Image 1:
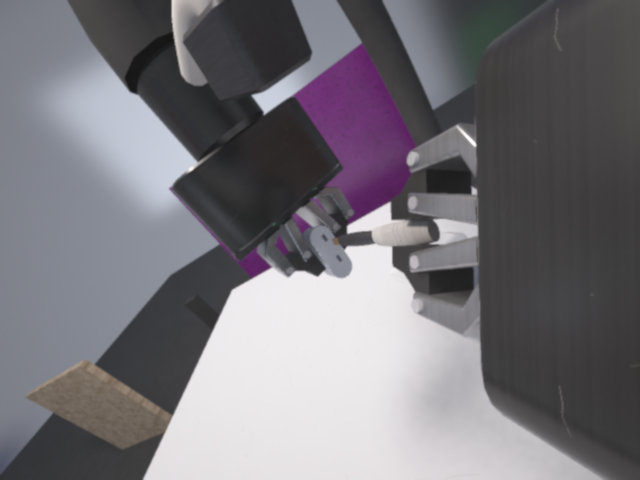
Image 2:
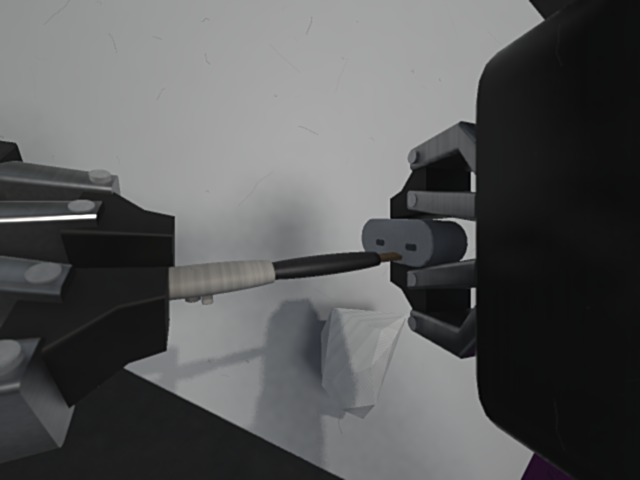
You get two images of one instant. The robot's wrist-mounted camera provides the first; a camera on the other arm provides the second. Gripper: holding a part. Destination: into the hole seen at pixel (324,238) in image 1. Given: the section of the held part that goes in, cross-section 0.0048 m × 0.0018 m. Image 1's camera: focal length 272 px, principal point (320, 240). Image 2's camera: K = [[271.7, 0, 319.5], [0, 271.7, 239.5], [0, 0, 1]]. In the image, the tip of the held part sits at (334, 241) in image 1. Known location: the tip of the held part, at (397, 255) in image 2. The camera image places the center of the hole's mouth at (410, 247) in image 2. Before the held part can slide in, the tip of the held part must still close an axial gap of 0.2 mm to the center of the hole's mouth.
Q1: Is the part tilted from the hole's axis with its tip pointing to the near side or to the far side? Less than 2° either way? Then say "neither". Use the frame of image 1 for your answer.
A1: Near side
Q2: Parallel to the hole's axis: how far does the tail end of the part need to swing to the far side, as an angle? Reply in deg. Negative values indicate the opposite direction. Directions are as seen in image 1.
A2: -3
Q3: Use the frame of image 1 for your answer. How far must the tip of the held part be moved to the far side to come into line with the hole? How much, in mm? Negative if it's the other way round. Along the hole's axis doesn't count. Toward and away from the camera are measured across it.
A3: -7
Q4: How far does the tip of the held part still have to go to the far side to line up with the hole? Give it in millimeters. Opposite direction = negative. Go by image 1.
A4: -7
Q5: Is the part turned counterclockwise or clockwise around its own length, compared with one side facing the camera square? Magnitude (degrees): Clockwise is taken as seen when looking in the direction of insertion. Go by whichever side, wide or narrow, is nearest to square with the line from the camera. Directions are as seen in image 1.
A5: Hard to tell from this view: probably between 4° counterclockwise and 39° counterclockwise. A closer look or another angle would help.
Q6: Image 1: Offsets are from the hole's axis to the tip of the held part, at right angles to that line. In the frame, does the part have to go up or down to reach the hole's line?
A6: It has to go up in the frame.
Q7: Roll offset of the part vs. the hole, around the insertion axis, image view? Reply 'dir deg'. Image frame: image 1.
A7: cw 12
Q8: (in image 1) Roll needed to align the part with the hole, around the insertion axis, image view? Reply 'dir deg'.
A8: ccw 12
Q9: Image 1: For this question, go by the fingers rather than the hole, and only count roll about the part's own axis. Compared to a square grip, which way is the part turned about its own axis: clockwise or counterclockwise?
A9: Counterclockwise
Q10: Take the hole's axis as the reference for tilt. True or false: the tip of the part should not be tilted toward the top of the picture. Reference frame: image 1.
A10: False
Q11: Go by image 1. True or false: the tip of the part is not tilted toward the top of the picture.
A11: True
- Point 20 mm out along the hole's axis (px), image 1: (337, 236)
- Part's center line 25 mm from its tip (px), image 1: (354, 239)
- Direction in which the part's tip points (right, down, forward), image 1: [-0.42, 0.06, 0.91]
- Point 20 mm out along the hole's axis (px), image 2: (361, 248)
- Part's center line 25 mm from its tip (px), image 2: (337, 263)
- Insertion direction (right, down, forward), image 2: [0.91, -0.01, 0.42]
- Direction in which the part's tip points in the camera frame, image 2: [0.91, -0.07, 0.41]
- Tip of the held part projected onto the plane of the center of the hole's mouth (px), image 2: (398, 255)
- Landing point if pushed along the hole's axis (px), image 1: (334, 241)
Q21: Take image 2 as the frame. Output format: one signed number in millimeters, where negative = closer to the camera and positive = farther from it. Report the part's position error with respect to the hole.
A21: 6
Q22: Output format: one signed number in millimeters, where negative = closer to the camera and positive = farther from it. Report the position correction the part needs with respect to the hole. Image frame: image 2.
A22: -6
